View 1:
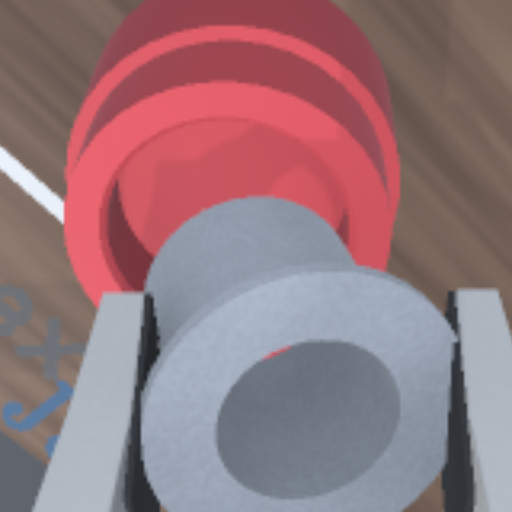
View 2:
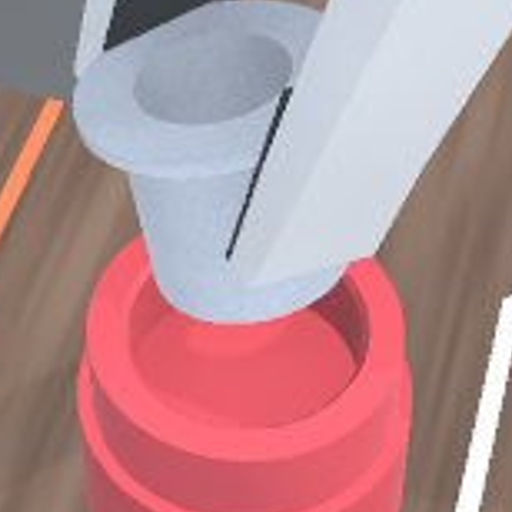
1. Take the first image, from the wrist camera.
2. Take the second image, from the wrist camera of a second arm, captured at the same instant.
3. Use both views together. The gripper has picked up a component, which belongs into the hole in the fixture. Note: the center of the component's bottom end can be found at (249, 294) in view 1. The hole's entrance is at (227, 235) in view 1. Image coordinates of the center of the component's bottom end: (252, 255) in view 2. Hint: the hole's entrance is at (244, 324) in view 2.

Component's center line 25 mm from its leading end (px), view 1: (300, 402)
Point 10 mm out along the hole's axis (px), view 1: (223, 275)
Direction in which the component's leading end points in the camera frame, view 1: [-0.25, -0.49, 0.83]
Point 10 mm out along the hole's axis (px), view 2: (245, 277)
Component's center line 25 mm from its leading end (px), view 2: (218, 102)
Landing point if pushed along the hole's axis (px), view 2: (252, 299)
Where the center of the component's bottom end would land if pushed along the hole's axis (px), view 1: (252, 256)
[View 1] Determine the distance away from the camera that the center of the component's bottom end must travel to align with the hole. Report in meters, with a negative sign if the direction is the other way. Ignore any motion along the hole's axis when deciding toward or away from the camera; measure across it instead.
-0.0028
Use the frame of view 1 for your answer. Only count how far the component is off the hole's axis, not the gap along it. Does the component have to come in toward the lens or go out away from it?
in
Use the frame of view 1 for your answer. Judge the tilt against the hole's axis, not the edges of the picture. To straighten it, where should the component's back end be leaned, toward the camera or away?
It should be leaned away from the camera.
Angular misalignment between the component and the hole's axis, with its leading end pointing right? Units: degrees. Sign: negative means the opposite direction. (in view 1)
-14.8
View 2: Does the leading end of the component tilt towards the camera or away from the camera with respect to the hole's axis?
Towards
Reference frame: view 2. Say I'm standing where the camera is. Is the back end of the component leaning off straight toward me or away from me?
Away
